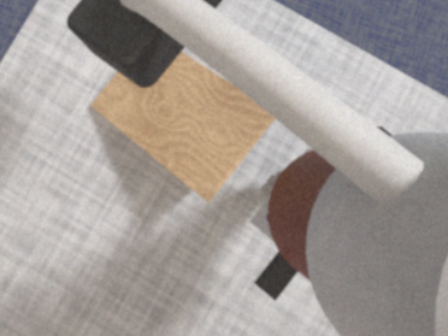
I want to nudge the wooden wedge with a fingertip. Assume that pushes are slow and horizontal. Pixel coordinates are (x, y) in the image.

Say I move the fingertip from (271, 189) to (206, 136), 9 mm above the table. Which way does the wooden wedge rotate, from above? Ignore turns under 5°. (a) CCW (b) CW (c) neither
c
